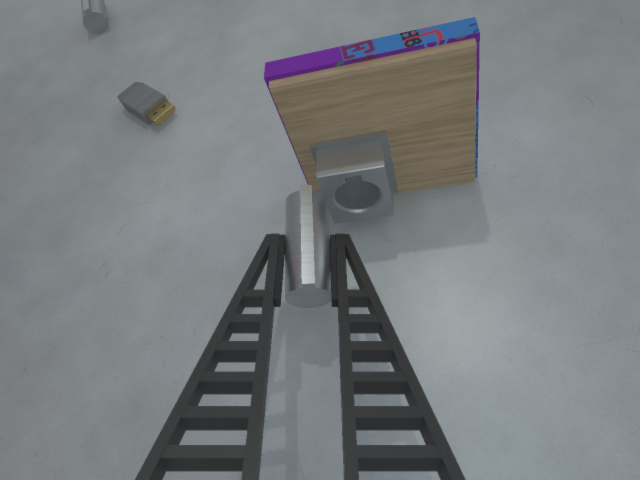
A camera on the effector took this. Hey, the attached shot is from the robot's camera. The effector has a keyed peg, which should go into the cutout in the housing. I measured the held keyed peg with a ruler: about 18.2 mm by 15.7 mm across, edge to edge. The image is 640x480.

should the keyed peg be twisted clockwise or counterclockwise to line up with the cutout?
counterclockwise
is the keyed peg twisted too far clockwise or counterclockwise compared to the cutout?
clockwise
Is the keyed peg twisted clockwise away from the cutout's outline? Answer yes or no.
Yes
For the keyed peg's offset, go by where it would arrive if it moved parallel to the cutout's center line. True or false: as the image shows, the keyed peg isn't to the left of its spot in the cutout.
False
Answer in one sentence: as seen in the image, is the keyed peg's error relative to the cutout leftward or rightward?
Its error is leftward.
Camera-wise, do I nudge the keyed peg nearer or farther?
nearer
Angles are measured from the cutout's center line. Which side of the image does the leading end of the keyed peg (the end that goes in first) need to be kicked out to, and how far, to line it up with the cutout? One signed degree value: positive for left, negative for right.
-2°
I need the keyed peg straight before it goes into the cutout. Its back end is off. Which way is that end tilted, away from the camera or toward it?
Away from the camera.
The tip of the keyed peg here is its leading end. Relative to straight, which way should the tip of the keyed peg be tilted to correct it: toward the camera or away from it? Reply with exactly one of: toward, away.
away
